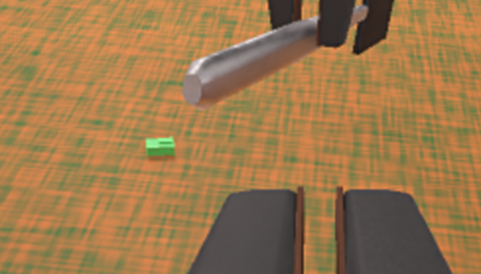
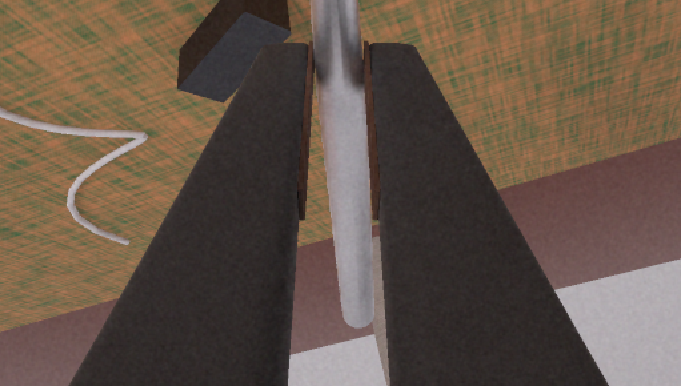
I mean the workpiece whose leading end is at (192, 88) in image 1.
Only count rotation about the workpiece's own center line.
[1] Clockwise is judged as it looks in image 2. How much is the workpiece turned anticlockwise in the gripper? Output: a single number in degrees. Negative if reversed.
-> 7.9

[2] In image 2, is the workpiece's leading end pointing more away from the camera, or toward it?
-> away

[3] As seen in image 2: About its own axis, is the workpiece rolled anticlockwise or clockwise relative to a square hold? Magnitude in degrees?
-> anticlockwise, 7.9 degrees

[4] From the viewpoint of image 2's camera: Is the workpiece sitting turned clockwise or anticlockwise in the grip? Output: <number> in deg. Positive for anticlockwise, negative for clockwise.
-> 7.9

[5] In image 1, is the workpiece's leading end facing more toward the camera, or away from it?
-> toward
